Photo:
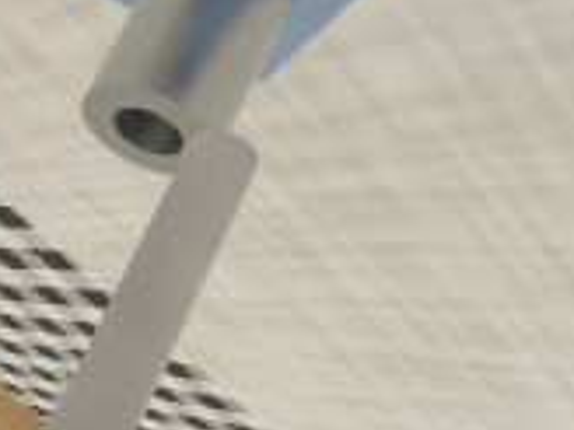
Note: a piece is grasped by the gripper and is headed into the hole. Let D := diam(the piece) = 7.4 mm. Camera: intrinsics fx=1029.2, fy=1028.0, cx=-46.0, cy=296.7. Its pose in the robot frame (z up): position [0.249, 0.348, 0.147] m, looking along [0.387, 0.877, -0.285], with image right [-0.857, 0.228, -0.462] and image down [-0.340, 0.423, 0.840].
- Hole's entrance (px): (148, 132)
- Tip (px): (224, 153)
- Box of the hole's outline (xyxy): [112, 107, 183, 155]
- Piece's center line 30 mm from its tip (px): (107, 397)
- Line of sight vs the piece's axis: 54.2 deg

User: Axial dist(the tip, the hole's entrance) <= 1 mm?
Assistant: No
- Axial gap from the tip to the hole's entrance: 4.3 mm
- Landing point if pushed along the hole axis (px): (240, 120)

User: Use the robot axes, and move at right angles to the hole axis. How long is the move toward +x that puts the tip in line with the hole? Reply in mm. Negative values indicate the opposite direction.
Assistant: 10.9

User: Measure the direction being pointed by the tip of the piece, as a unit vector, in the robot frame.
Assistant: [0.02, 0.10, -1.00]

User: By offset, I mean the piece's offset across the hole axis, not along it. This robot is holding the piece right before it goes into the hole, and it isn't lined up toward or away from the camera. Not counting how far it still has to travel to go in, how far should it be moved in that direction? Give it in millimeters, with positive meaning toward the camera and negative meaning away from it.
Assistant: -10.2 mm

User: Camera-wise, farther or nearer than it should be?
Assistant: Nearer

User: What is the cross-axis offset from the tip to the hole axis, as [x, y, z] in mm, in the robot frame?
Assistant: [10.9, 7.5, 0.0]

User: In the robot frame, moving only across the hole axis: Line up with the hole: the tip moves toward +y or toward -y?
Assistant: +y

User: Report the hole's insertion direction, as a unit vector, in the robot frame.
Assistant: [0.00, 0.00, -1.00]

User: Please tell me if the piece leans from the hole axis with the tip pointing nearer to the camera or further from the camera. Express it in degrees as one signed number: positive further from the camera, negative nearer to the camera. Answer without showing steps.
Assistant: 5.7

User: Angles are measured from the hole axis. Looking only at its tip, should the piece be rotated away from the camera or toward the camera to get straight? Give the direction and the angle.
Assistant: Toward the camera, 5.7°
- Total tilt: 5.7 deg
